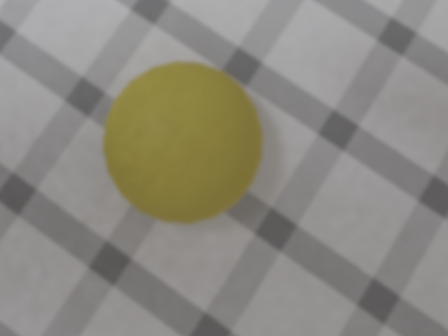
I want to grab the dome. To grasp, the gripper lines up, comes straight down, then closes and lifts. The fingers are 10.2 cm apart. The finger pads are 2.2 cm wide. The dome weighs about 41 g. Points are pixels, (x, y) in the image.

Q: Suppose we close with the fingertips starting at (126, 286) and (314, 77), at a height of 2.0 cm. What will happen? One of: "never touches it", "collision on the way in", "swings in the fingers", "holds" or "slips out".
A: slips out
